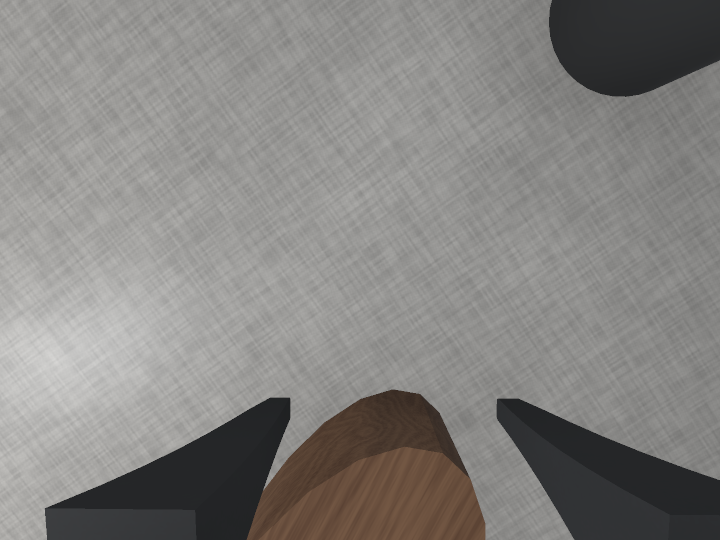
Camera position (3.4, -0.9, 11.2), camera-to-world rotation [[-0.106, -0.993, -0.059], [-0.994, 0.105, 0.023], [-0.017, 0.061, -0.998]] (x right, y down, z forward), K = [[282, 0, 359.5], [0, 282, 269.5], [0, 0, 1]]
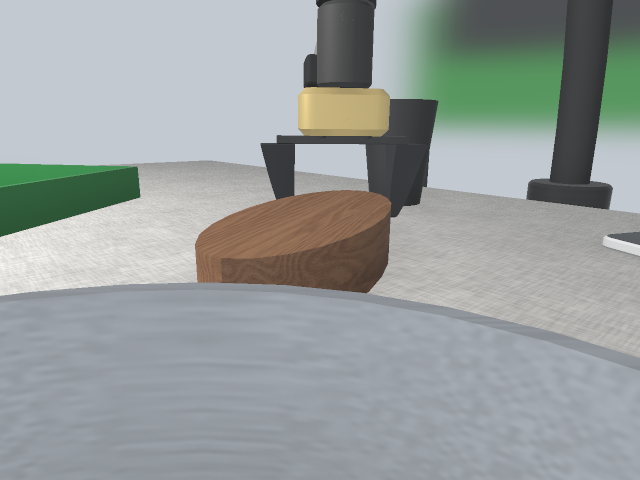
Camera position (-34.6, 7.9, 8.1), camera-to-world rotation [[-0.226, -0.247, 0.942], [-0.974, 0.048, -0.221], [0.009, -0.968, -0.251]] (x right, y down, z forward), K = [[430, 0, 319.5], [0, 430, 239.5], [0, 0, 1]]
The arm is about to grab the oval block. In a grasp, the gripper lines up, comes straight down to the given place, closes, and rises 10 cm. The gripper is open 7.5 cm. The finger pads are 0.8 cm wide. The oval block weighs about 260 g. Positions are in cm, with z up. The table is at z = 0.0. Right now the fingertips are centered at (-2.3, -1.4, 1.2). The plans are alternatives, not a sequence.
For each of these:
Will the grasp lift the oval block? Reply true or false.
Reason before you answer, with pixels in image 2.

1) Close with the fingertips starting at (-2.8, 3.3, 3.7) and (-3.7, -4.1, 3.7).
Open fingertips: (283, 188) and (381, 187)
Their height above the table: 3.7 cm
Way in: clear.
Between the pads: nothing. They close 0.3 cm short of it.
Answer: false

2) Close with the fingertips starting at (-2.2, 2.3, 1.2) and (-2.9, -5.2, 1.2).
Open fingertips: (295, 219) and (389, 217)
Their height above the table: 1.2 cm
Way in: clear.
The fingers overlap it by 2.2 cm from their tips.
They only catch its edge, so the first finger pushes it aside.
Answer: false
